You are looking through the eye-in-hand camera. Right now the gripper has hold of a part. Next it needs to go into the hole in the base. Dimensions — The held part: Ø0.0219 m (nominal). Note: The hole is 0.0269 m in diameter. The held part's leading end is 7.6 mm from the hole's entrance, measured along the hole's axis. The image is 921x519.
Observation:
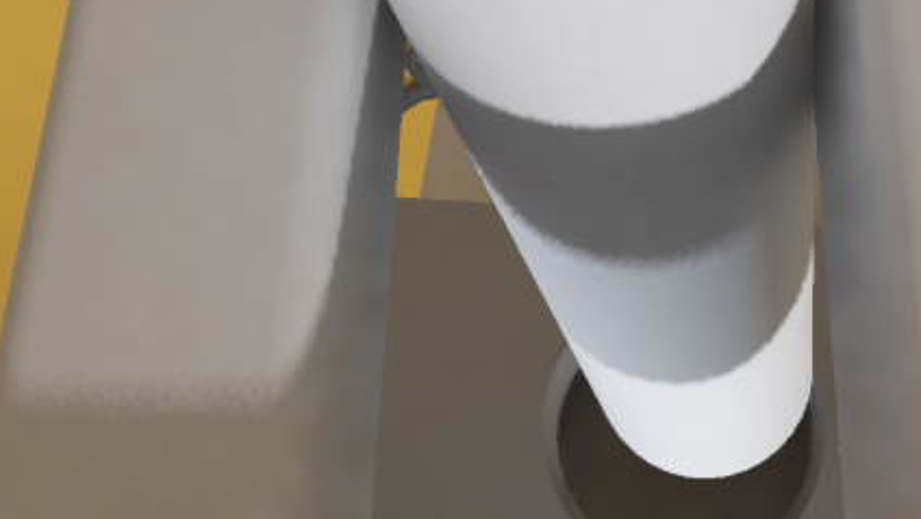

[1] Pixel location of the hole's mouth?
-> (682, 422)
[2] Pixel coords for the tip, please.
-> (703, 362)
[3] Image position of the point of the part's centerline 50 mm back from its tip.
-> (654, 164)
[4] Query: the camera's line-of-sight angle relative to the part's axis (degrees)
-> 16°
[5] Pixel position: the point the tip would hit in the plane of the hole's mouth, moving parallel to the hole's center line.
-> (704, 382)
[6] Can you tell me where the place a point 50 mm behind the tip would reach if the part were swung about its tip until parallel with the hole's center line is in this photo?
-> (687, 170)
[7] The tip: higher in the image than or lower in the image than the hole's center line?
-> Higher
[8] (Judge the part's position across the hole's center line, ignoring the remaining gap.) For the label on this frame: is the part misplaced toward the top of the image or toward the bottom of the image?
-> Top
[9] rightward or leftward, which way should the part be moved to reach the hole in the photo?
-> leftward
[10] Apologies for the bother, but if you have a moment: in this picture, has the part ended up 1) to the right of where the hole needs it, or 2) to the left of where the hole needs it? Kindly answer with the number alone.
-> 1
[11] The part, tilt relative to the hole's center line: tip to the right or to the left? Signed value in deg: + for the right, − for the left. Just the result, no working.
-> +3
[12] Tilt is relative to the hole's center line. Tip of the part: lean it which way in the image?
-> Left
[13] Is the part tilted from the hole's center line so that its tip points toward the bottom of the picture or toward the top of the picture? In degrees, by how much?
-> Down, 1°
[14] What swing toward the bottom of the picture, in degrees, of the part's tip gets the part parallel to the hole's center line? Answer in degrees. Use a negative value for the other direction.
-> -1
